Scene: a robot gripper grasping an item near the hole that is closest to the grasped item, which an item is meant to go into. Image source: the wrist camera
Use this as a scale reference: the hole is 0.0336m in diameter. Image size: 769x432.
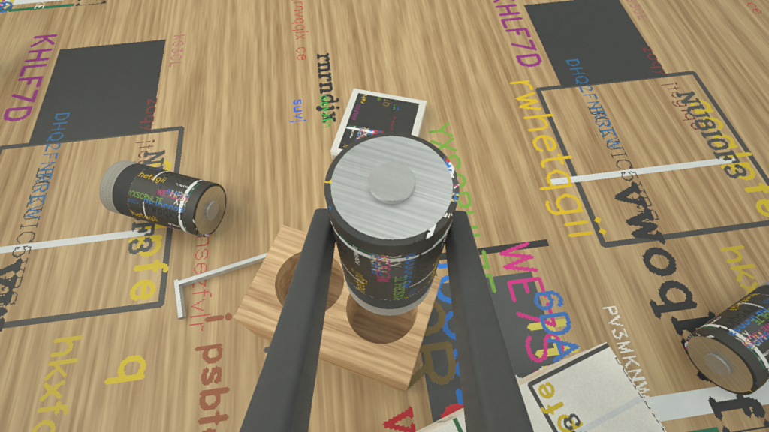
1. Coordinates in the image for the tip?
[389, 272]

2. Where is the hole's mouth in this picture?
[381, 307]

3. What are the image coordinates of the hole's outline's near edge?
[382, 343]

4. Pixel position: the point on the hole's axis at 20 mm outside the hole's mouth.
[381, 294]

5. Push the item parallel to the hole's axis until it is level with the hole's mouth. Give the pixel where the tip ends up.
[388, 304]

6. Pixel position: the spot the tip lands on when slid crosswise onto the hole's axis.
[380, 274]

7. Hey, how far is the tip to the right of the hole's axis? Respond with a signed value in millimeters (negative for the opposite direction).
3.2

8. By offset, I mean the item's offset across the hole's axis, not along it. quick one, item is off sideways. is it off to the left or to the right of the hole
to the right

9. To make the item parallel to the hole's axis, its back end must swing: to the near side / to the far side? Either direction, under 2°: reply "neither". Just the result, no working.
neither
